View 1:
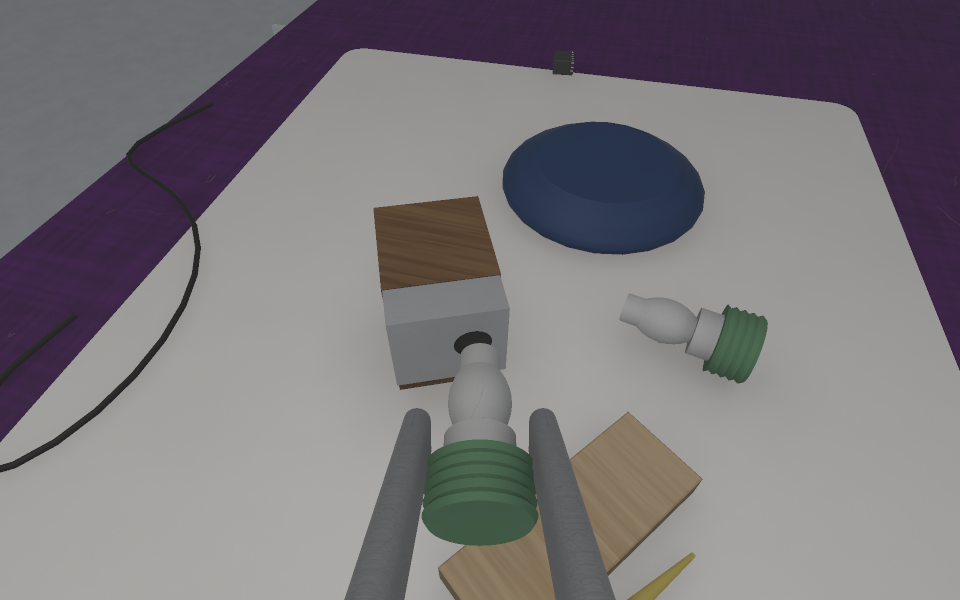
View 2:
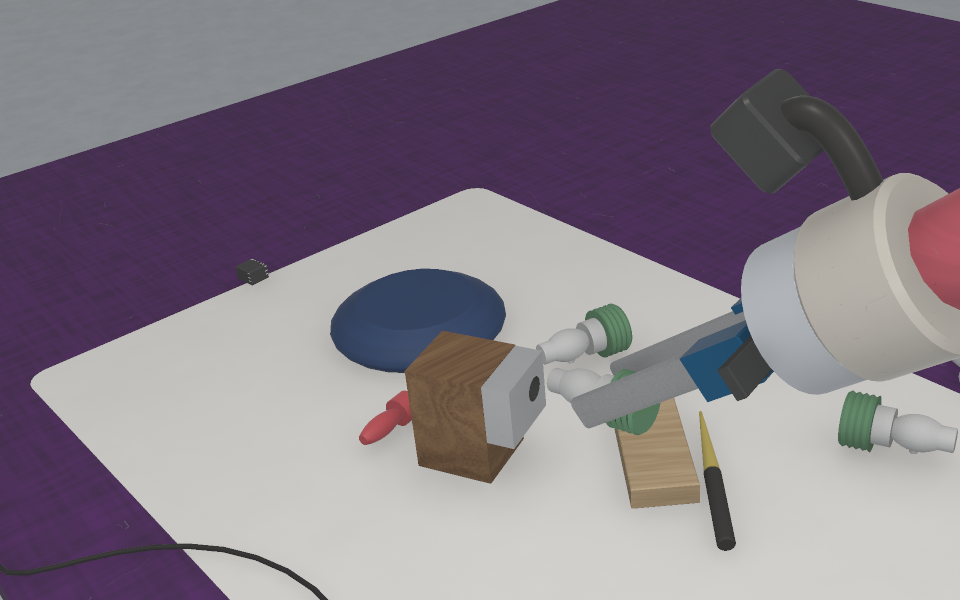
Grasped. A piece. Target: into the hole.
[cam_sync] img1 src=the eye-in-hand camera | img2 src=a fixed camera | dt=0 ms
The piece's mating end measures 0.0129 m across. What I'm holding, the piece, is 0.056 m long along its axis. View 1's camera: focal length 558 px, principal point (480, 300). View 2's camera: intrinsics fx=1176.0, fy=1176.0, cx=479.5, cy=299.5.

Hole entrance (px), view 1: (473, 343)
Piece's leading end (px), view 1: (480, 355)
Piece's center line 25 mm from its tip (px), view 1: (480, 421)
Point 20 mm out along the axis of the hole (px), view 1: (483, 391)
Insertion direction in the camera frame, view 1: [-0.18, -0.74, 0.65]
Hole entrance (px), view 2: (534, 388)
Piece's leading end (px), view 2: (553, 379)
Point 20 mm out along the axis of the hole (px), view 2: (569, 396)
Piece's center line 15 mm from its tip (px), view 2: (577, 386)
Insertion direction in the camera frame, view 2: [-0.89, -0.16, 0.43]
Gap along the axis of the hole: 11.3 mm
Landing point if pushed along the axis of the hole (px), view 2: (533, 375)
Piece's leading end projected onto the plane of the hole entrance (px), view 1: (473, 328)
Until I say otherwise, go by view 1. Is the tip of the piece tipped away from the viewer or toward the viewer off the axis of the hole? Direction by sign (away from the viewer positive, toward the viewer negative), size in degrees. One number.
4
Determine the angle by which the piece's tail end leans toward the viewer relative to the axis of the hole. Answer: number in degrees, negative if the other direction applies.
4
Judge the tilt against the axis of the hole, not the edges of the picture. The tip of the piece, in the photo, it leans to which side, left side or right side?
right
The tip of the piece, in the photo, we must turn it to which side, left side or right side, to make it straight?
left
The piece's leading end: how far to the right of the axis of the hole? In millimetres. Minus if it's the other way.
1.4
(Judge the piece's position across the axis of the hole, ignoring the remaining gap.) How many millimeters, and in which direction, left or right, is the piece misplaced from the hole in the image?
1.4 mm, right
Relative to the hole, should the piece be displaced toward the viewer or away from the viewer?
Away from the viewer
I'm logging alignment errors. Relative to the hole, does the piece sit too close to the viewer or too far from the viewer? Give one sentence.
It sits too close to the viewer.
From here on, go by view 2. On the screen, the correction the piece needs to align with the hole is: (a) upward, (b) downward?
(b) downward
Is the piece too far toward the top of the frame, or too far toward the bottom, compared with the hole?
Too far toward the top
